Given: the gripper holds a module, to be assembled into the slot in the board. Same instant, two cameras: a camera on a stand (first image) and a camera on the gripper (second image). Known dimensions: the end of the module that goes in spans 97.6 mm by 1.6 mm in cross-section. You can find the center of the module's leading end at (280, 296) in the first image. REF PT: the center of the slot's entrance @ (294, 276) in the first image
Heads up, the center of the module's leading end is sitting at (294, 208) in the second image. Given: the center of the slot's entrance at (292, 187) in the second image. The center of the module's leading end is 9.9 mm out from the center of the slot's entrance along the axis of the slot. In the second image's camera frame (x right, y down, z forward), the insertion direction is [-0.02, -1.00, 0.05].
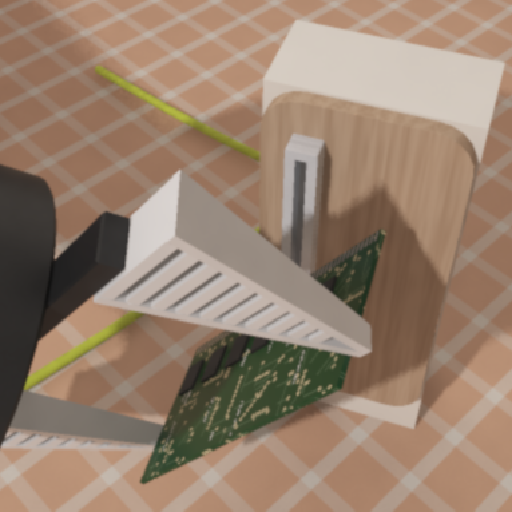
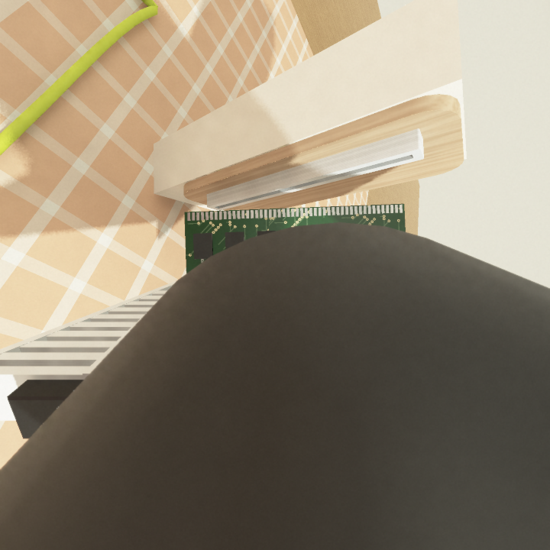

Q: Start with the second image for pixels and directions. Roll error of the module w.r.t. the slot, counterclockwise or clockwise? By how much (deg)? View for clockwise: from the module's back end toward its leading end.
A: clockwise, 35 degrees
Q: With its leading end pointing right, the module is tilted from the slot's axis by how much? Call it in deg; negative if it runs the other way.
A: -1
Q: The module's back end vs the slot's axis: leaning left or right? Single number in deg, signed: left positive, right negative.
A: -1
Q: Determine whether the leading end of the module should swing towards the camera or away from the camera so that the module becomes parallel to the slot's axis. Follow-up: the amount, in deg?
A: away, 2 degrees
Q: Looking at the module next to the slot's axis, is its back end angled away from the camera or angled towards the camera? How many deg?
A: away, 2 degrees
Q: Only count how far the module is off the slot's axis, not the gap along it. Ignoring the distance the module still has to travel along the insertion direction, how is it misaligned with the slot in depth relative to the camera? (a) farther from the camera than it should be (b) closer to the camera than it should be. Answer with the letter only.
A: b
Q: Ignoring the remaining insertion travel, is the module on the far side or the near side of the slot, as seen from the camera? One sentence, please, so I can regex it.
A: It is on the near side.
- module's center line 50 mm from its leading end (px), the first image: (227, 439)
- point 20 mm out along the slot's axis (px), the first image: (274, 326)
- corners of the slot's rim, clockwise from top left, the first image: (294, 161), (306, 164), (295, 366), (285, 363)
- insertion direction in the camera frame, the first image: [0.31, -0.67, 0.68]
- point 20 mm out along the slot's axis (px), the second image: (294, 231)
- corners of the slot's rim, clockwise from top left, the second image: (215, 206), (409, 155), (411, 158), (219, 208)
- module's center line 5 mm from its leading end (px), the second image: (294, 219)
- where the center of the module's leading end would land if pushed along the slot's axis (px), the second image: (293, 186)
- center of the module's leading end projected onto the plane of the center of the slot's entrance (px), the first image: (290, 272)
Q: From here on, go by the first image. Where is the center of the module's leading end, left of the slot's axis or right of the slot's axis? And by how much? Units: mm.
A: left, 2 mm
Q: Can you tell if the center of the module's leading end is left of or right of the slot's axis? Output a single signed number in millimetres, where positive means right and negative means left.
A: -2
